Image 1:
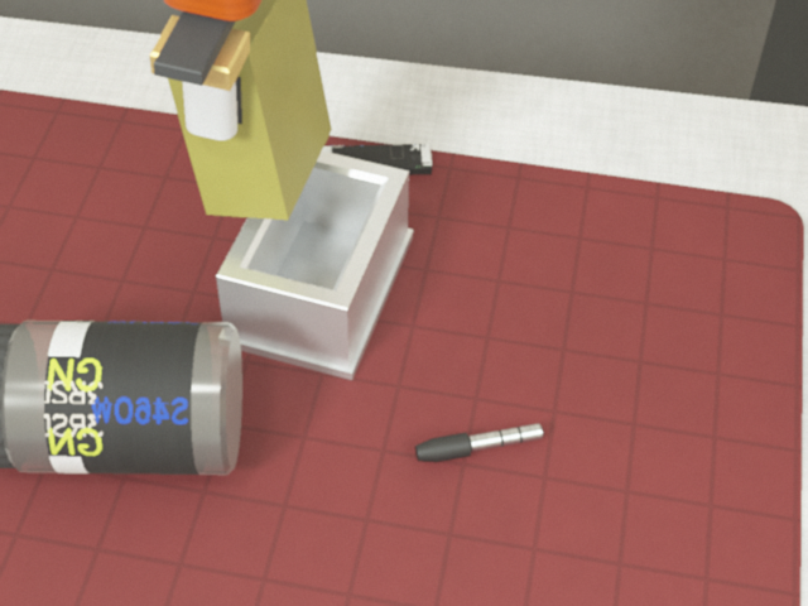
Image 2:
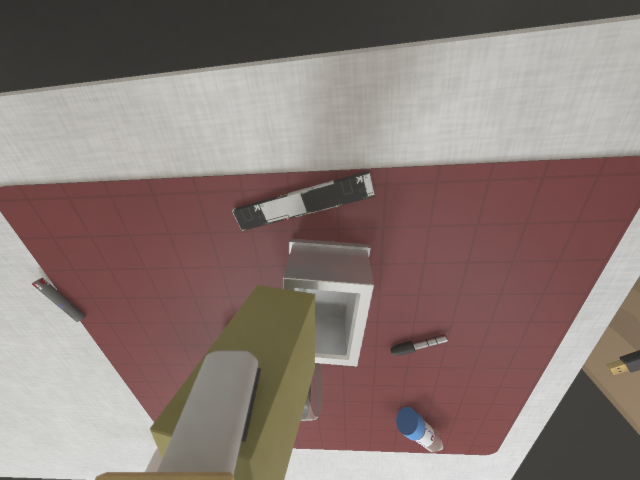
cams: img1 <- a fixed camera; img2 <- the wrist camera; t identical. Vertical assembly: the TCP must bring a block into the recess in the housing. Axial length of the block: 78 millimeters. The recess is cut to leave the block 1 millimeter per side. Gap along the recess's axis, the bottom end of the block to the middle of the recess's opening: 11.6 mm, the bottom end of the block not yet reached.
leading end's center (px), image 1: (271, 171)
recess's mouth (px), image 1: (315, 221)
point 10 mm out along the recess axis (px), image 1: (314, 204)
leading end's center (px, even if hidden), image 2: (288, 328)
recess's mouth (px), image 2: (324, 327)
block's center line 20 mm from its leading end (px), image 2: (275, 355)
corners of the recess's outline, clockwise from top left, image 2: (297, 290), (357, 295), (346, 358), (296, 353)
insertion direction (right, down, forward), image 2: [0.05, -0.49, 0.87]
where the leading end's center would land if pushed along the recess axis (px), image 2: (290, 313)
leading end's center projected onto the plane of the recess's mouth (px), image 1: (273, 191)
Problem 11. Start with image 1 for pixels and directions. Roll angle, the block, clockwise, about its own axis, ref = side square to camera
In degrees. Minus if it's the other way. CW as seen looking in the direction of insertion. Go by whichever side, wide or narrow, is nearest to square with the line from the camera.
27.0
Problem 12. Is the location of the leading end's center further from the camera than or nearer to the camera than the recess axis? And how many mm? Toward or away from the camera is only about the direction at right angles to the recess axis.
18.2 mm further
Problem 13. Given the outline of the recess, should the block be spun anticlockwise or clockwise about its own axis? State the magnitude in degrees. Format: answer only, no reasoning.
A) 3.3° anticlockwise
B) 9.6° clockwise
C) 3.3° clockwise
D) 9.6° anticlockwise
C
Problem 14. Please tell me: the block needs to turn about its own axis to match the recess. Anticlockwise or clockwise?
clockwise
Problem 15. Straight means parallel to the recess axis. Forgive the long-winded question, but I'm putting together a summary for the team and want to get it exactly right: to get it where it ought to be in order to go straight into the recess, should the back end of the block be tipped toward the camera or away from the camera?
Toward
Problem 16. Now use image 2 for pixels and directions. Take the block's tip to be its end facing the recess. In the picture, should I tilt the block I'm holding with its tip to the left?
Yes
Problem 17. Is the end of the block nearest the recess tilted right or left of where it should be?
right
